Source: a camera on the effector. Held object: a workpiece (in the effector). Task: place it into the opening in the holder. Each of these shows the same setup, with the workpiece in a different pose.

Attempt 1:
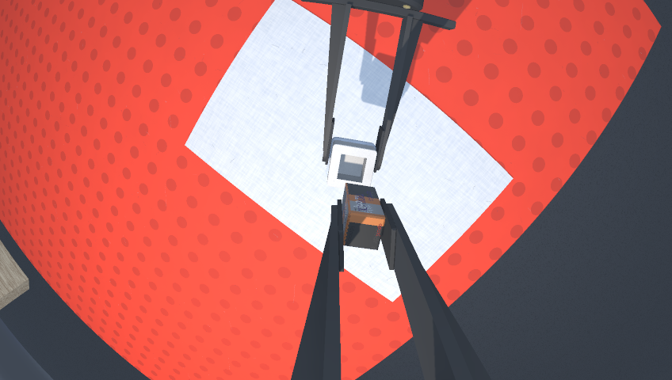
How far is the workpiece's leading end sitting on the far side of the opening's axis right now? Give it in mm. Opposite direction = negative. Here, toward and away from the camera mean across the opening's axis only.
-0.1
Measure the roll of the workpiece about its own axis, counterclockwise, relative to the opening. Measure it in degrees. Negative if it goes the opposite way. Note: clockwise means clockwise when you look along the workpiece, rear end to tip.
0
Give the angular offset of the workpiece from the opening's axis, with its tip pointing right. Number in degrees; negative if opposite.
0
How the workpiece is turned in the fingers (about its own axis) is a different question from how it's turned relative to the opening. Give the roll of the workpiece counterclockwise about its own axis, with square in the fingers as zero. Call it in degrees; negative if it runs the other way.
-11
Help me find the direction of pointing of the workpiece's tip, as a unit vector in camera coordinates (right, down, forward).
[0.01, -0.33, 0.94]

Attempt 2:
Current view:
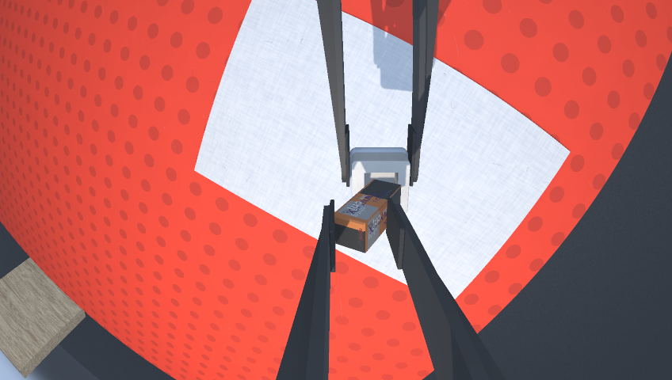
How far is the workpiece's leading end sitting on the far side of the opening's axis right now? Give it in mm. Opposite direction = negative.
-0.1
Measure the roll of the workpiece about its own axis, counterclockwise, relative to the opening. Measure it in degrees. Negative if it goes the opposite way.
0
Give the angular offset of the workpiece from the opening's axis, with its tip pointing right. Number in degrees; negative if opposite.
29
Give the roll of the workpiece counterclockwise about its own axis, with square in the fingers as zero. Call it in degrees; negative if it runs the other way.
2
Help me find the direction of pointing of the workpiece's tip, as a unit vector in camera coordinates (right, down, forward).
[0.54, -0.41, 0.74]

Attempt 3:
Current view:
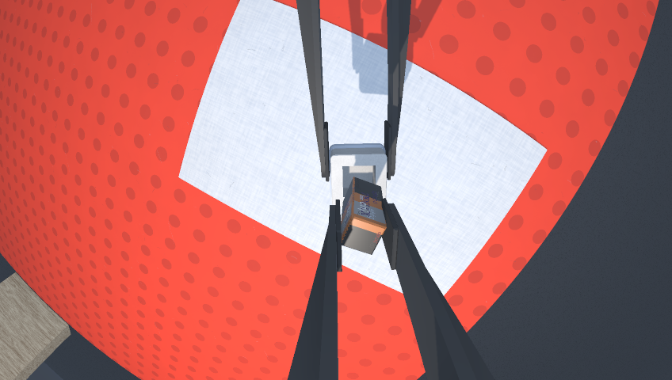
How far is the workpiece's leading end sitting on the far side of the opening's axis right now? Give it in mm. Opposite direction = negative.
1.8
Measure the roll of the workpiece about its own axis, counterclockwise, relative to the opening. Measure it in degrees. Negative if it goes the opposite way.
-21
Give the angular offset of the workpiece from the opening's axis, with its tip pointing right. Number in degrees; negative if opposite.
5
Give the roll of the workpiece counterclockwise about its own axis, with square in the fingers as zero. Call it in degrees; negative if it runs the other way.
-21
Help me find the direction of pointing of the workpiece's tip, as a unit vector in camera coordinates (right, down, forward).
[0.08, -0.44, 0.89]

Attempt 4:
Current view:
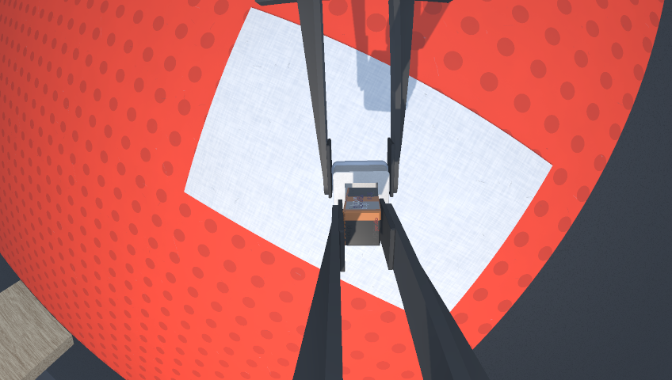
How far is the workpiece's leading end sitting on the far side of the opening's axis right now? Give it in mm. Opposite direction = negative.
-2.0
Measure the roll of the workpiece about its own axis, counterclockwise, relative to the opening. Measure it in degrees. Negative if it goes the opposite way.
0
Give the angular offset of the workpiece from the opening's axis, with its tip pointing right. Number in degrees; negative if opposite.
3
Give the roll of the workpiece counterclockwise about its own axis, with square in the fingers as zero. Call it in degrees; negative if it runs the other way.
0
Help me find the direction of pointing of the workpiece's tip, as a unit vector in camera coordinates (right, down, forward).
[0.10, -0.25, 0.96]

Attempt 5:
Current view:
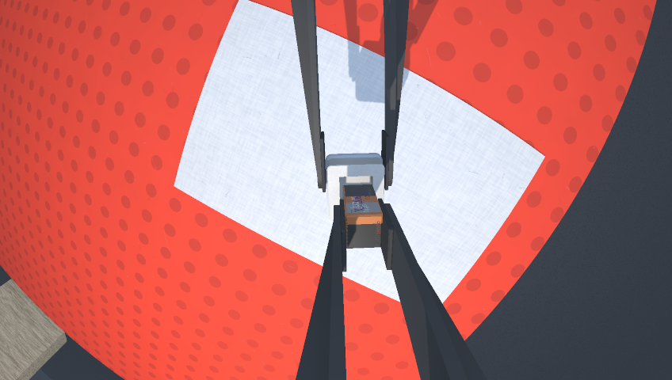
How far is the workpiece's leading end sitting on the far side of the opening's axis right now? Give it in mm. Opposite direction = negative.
0.0
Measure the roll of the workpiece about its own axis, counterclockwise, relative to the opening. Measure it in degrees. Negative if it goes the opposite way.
0
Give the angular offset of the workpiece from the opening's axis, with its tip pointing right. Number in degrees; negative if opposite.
0
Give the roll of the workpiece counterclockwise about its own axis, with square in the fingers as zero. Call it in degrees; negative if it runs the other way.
0
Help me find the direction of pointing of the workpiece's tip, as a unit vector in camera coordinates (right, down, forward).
[0.01, -0.33, 0.94]

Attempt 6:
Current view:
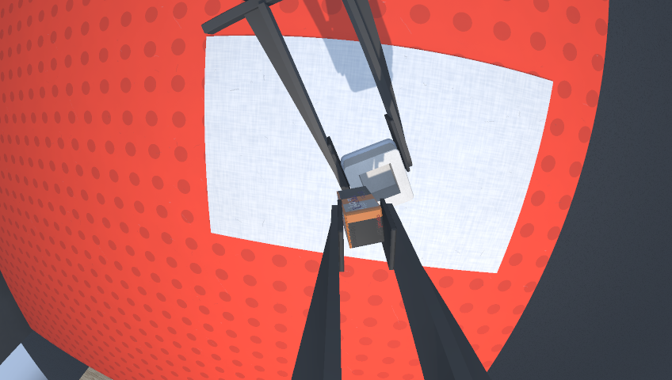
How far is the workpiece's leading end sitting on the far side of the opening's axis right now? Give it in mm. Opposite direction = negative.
2.6
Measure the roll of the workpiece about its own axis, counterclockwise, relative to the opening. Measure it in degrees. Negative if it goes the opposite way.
-12
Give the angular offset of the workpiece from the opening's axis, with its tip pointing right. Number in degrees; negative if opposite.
-5
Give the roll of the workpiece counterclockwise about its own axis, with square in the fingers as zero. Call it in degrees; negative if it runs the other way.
8
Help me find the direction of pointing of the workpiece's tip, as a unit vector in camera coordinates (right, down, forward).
[-0.06, -0.24, 0.97]
